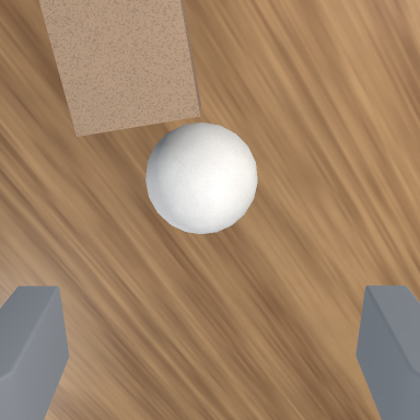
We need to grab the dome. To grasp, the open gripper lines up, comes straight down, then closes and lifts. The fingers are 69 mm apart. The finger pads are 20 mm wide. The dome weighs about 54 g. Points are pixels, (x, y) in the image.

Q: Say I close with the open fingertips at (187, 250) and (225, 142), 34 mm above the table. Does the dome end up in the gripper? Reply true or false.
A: false
